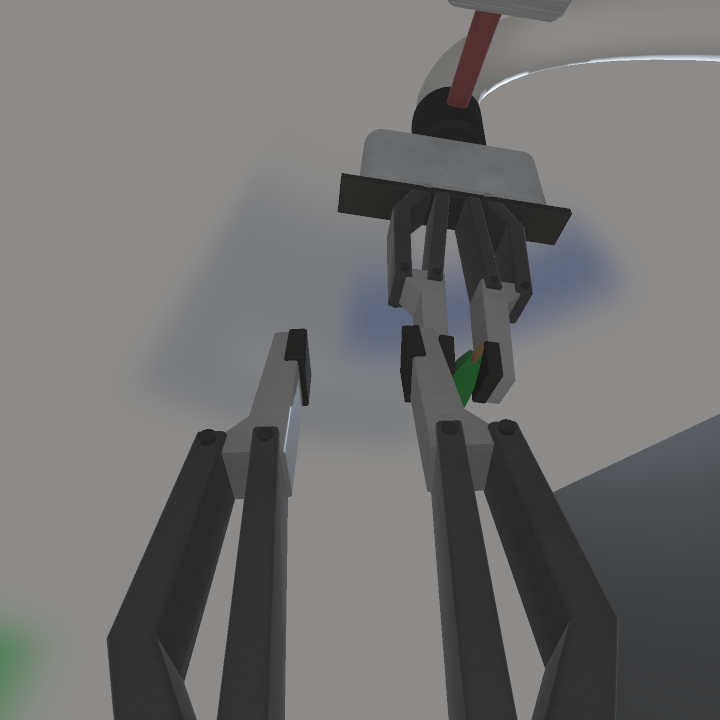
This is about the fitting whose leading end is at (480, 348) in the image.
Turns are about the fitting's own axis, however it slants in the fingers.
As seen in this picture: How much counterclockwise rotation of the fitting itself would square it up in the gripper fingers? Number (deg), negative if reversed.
15.0
